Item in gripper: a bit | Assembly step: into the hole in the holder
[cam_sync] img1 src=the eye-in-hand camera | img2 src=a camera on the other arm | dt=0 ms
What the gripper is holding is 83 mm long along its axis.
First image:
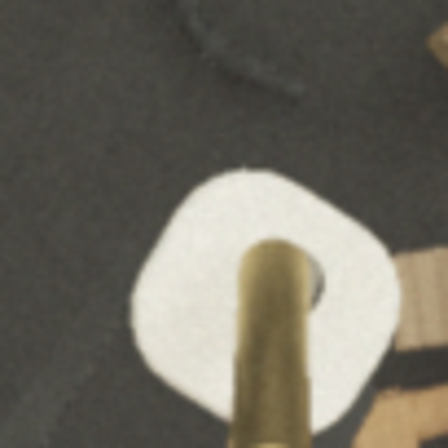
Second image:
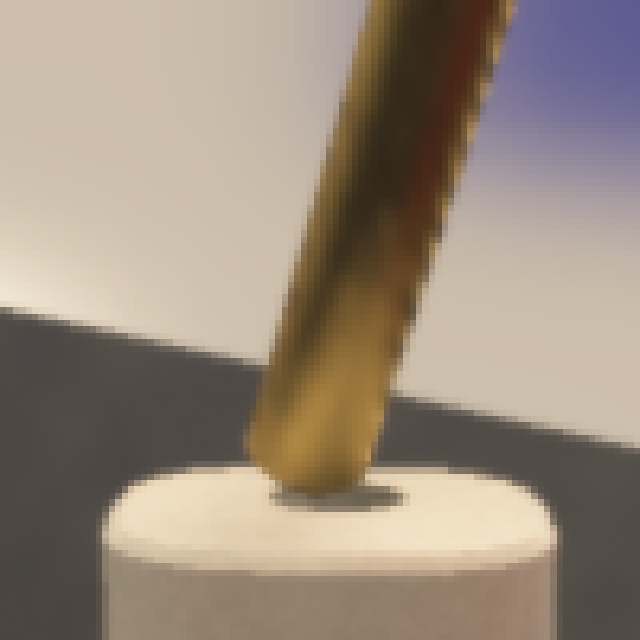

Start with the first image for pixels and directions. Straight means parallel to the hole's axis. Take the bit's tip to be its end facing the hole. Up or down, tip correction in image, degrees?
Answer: Down 27.5°

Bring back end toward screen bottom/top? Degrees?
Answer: Toward screen top, 27.5°

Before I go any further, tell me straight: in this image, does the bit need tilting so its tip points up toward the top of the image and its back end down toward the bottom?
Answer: No

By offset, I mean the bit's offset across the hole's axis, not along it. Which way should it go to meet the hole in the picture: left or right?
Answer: Right

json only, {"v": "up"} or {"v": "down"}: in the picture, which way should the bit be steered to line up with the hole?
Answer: {"v": "down"}

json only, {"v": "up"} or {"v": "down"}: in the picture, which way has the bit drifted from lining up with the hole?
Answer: {"v": "up"}
